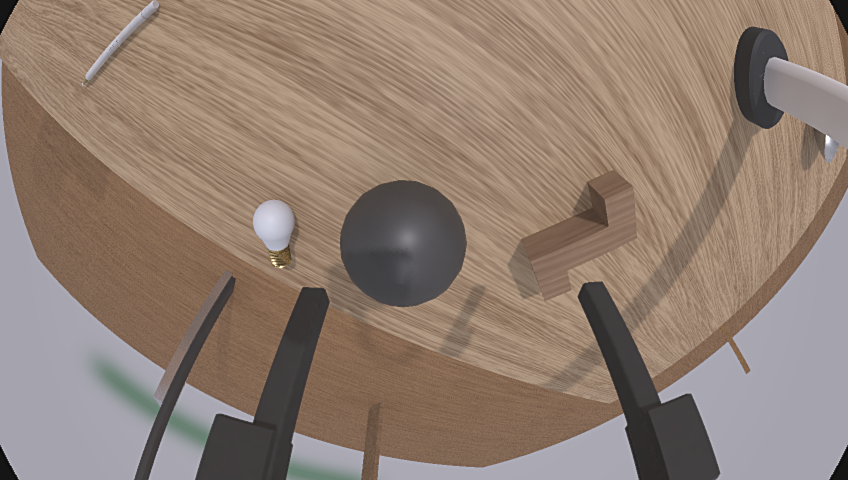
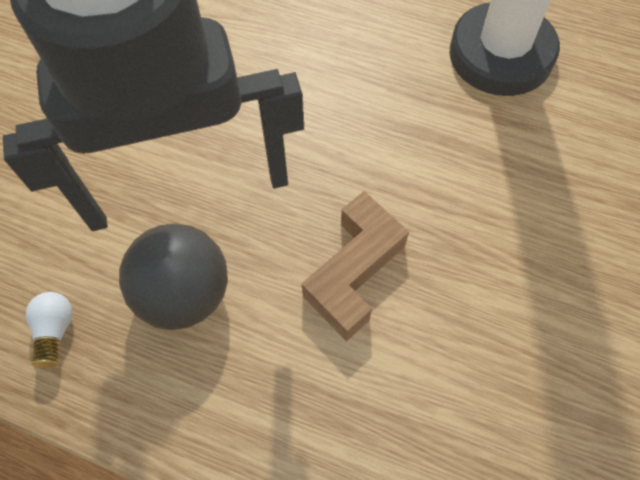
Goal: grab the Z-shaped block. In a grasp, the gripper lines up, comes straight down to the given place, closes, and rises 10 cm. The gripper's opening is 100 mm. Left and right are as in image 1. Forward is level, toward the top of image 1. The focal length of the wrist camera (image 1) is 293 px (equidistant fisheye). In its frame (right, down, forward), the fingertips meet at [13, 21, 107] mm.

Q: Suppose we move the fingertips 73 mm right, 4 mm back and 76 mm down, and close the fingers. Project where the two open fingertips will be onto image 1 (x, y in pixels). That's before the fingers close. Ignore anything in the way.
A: [485, 207] and [622, 209]

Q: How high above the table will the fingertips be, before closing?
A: 18 mm

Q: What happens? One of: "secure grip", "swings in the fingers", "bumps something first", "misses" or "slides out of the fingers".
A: bumps something first

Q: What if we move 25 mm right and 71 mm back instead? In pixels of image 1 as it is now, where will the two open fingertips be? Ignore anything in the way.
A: [402, 382] and [572, 371]

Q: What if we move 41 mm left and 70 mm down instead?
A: [295, 207] and [463, 203]

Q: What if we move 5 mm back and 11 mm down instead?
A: [337, 285] and [566, 280]

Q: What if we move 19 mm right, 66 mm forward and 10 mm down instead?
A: [361, 109] and [657, 129]

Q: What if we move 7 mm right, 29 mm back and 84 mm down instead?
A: [380, 234] and [528, 232]

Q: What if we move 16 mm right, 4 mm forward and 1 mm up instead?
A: [366, 291] and [615, 282]
